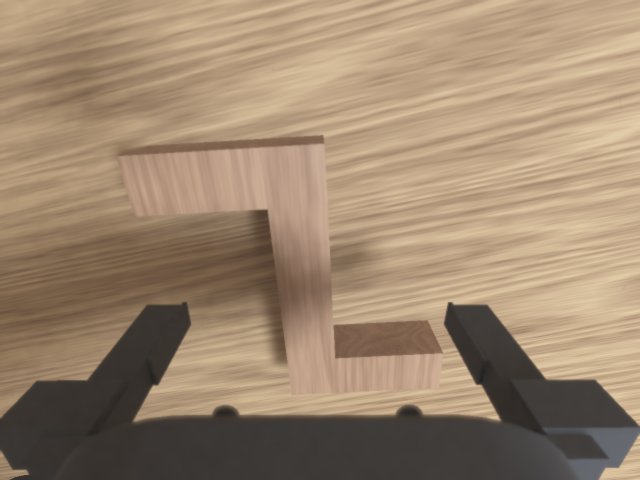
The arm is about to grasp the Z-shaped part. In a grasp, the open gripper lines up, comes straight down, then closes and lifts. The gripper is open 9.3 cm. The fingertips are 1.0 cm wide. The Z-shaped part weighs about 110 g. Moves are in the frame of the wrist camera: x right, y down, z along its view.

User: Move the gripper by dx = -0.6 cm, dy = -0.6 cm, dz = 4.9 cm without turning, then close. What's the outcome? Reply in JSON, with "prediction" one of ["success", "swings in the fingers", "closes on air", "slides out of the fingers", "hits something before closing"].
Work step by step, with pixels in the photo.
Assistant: Open fingertips: (215, 280) and (396, 280)
Their height above the table: 1.6 cm
Way in: clear.
The fingers overlap it by 1.1 cm from their tips.
Width at the pads: 2.5 cm
Once gripped, the pads press on it head-on.
Weight: about 110 g
Center of mass: (306, 277), 0.1 cm horizontally from the middle of where it's gripped
The pads can hold that.
Answer: {"prediction": "success"}
